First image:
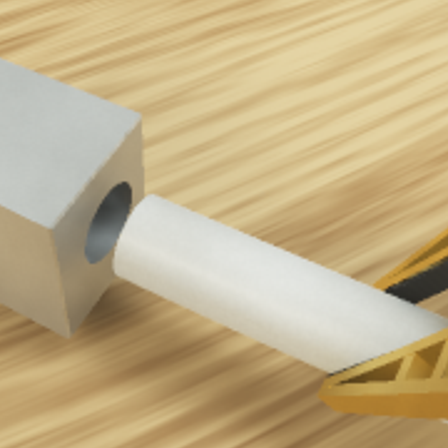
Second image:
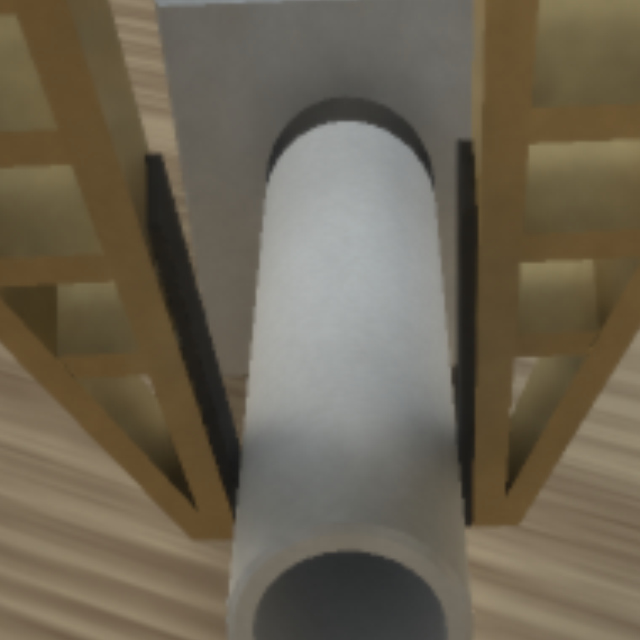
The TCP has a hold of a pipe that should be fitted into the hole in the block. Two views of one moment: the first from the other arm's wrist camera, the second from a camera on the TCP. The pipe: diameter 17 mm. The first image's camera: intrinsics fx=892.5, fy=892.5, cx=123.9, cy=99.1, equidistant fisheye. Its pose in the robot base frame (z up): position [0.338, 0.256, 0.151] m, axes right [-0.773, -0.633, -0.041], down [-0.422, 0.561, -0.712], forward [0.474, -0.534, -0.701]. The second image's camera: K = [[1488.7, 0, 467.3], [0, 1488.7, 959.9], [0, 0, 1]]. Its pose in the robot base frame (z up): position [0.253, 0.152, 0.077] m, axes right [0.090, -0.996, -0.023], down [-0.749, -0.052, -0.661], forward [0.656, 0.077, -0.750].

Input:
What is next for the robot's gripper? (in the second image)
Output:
It's lined up and straight, so push it straight in.
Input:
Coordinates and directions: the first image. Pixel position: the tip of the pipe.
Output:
(136, 235)
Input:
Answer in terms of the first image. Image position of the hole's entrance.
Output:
(109, 223)
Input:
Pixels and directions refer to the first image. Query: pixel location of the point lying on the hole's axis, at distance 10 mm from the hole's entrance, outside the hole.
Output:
(154, 243)
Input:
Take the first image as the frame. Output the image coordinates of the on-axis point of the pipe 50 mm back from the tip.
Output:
(381, 343)
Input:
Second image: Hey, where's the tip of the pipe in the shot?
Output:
(350, 213)
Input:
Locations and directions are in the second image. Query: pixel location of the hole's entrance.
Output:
(350, 188)
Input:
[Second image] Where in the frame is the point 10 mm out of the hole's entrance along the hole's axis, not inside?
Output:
(351, 230)
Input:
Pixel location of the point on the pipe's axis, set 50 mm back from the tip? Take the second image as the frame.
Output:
(350, 485)
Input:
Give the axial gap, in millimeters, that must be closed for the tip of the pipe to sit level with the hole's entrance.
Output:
6.2 mm
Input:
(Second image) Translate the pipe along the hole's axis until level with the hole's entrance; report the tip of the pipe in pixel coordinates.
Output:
(350, 188)
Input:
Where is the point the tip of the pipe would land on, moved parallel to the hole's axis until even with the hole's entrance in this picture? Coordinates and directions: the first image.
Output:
(109, 222)
